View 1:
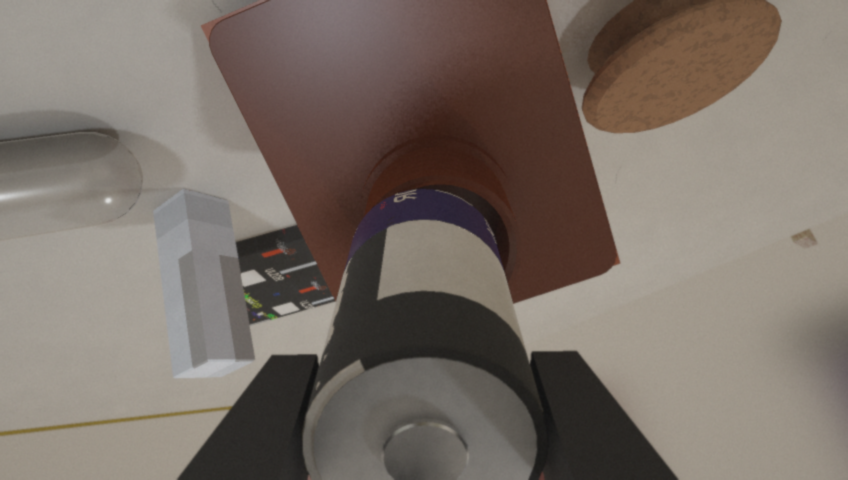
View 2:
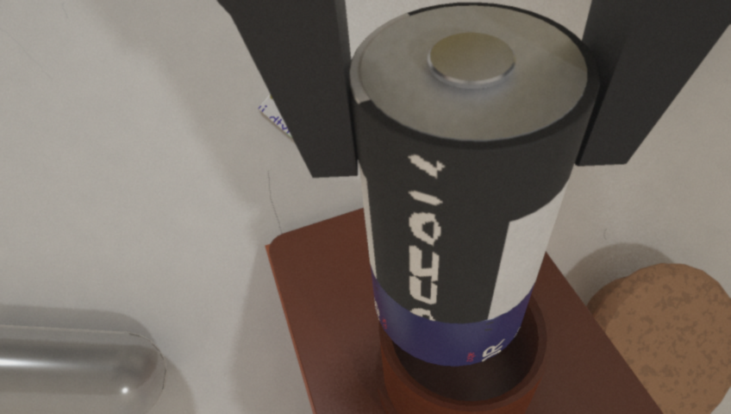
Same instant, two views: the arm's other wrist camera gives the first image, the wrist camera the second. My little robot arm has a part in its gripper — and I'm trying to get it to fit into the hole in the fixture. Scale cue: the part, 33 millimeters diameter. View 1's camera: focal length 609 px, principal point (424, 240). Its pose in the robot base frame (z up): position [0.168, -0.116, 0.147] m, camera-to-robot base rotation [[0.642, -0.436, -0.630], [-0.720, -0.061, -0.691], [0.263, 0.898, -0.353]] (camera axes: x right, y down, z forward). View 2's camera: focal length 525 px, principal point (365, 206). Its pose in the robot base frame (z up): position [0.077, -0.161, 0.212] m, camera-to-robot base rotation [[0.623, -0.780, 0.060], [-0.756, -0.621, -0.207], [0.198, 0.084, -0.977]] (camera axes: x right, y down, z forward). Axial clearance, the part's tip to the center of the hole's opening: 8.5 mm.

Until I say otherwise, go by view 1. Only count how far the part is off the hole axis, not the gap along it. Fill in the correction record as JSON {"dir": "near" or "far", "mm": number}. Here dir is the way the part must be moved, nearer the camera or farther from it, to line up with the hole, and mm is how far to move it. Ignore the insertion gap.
{"dir": "far", "mm": 3.0}
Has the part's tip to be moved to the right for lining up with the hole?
yes
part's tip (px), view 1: (423, 258)
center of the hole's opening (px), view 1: (439, 253)
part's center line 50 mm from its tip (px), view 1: (424, 399)
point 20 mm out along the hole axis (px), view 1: (442, 293)
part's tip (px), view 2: (448, 295)
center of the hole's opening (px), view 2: (463, 325)
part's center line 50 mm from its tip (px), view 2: (464, 125)
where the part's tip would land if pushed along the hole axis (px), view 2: (446, 314)
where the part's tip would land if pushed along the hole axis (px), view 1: (423, 243)
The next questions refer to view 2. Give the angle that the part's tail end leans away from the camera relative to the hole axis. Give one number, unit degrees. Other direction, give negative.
0
